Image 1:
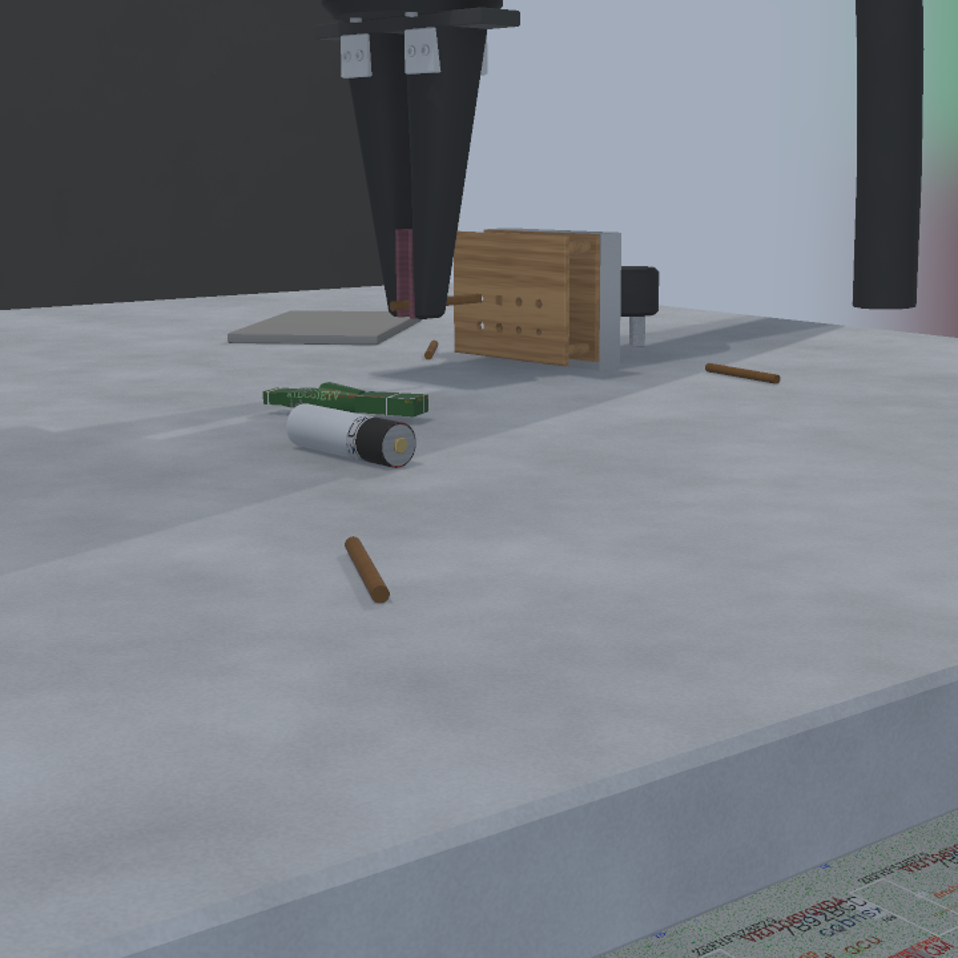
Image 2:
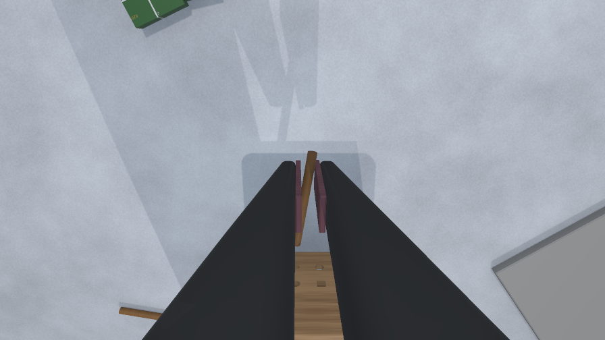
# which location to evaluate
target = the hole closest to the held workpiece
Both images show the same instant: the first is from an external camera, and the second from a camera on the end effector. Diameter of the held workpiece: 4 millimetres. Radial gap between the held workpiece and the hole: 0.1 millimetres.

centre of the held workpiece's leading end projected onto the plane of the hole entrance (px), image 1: [518, 294]
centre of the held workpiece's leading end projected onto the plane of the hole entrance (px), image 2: [296, 288]

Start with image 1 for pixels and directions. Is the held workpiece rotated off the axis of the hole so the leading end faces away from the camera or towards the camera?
towards

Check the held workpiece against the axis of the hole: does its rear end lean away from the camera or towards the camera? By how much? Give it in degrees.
9° away
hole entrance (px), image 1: [518, 302]

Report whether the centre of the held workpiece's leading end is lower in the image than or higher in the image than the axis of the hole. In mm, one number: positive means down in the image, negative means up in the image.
-3.4

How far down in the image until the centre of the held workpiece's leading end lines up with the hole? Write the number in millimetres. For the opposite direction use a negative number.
+3.4
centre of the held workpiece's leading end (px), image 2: [296, 243]
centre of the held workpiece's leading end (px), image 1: [478, 298]
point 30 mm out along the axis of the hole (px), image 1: [470, 306]
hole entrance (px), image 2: [295, 283]
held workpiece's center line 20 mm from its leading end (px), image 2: [303, 204]
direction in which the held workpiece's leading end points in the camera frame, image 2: [-0.15, 0.94, 0.31]
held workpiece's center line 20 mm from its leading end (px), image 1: [439, 301]
